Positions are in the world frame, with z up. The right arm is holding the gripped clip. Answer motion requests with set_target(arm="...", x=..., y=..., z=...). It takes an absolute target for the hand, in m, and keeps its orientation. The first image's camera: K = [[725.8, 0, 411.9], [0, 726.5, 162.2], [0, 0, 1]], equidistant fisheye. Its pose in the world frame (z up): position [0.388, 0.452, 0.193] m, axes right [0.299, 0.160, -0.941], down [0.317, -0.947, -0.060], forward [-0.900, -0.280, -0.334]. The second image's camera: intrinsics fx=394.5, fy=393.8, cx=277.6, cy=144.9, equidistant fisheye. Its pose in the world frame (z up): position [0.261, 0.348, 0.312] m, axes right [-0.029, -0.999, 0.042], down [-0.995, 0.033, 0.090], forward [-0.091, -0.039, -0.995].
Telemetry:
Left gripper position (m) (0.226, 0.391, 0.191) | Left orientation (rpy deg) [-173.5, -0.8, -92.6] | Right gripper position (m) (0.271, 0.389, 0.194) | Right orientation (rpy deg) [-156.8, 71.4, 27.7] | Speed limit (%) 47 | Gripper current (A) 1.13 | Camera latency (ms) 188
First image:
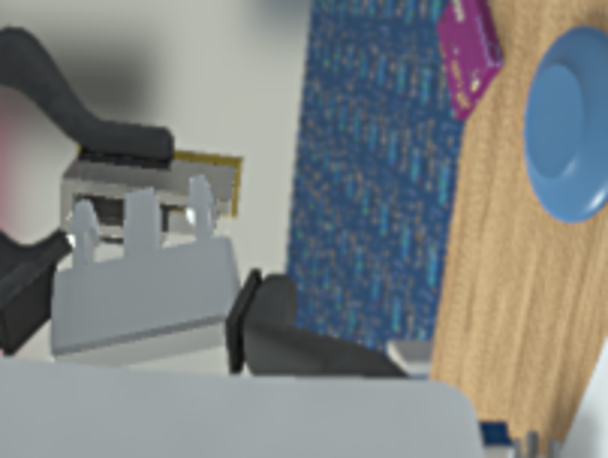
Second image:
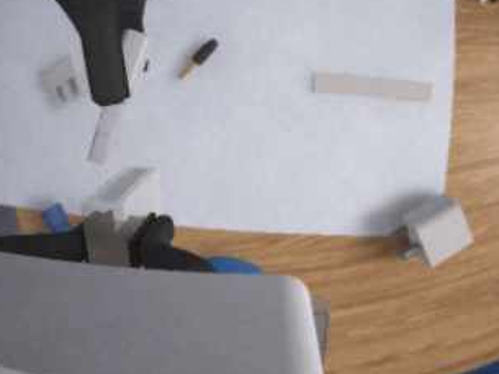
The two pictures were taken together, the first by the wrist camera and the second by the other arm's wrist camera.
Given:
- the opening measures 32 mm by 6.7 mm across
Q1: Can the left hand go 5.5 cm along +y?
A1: set_target(arm="left", x=0.226, y=0.446, z=0.191)
